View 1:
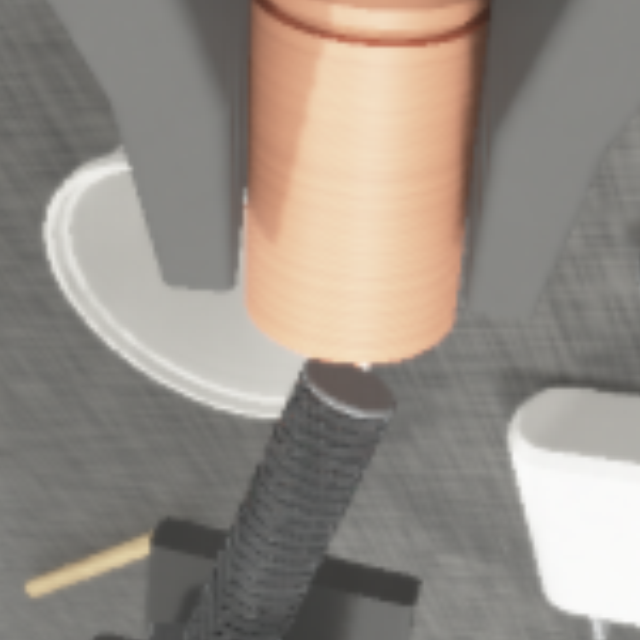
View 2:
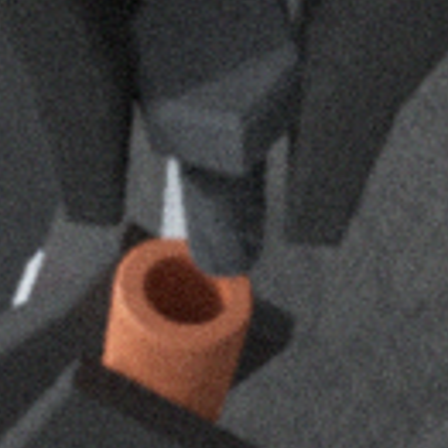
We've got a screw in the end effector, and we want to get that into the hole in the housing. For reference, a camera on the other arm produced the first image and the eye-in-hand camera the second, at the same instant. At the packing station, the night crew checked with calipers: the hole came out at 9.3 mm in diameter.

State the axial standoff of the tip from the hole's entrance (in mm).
8
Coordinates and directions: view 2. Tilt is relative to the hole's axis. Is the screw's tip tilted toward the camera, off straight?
No.
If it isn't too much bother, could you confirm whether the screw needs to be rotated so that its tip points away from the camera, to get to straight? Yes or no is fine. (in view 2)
No
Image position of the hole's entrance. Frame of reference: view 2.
(185, 289)
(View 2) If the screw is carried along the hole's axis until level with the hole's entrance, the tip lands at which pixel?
(213, 294)
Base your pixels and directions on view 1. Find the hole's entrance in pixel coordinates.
(350, 307)
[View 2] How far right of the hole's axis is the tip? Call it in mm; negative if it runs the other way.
3
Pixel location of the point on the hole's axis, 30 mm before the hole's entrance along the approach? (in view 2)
(234, 77)
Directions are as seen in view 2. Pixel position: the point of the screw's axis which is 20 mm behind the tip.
(220, 152)
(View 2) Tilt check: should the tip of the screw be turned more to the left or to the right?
left
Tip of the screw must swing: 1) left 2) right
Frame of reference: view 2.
1
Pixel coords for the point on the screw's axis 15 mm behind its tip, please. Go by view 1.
(279, 536)
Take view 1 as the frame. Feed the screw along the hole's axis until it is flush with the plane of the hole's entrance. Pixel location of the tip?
(357, 286)
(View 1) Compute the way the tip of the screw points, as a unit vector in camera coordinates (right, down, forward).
[0.42, -0.72, -0.55]
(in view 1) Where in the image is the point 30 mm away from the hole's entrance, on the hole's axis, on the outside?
(329, 618)
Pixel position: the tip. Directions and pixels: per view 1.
(351, 383)
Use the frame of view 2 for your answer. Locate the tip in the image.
(226, 244)
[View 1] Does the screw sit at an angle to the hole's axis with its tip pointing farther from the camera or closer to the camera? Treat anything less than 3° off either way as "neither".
farther
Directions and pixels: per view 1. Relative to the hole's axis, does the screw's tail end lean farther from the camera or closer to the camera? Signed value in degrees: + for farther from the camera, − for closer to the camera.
-6.9
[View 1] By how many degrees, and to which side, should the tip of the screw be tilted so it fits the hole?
19.0° to the left
